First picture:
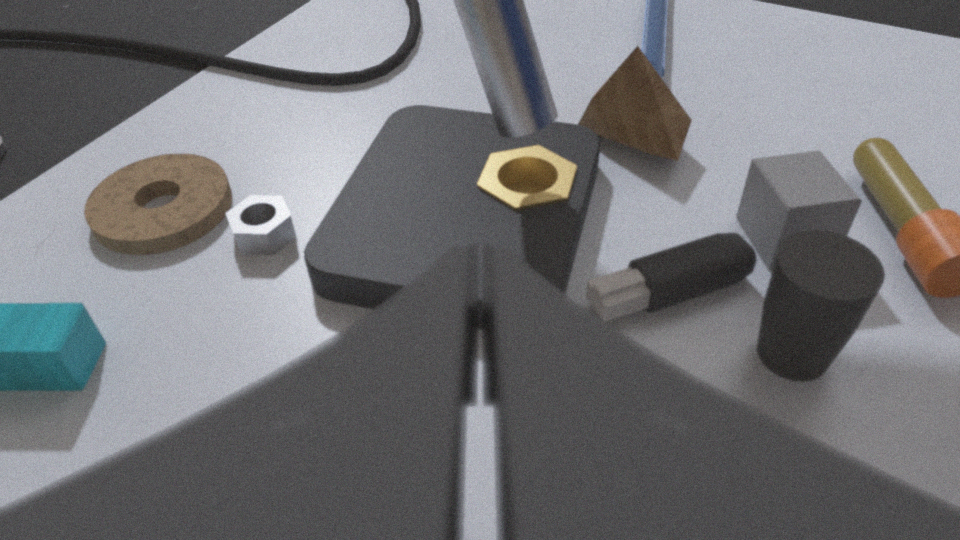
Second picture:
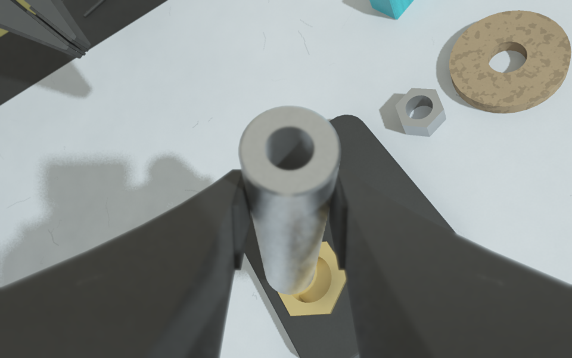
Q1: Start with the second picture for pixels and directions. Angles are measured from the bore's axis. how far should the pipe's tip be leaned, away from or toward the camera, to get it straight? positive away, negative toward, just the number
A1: -20°
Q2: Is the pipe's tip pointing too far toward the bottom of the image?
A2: Yes
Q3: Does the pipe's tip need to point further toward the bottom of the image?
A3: No
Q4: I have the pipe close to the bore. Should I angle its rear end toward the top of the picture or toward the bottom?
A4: Bottom
